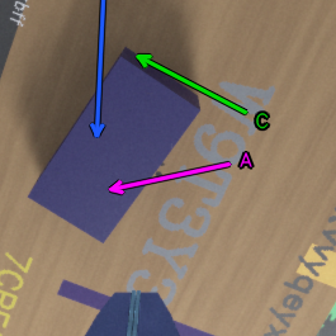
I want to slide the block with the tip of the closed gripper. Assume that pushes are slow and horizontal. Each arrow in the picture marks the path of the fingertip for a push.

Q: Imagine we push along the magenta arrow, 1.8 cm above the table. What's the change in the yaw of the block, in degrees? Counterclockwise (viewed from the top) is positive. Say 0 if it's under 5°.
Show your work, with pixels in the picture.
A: The push goes from (228, 164) to (111, 189).
In the picture, it goes mostly left.
The center of mass is at (114, 145).
The push's line passes below the center of mass.
Pushing left, below the center of mass, turns it clockwise.
Answer: -25
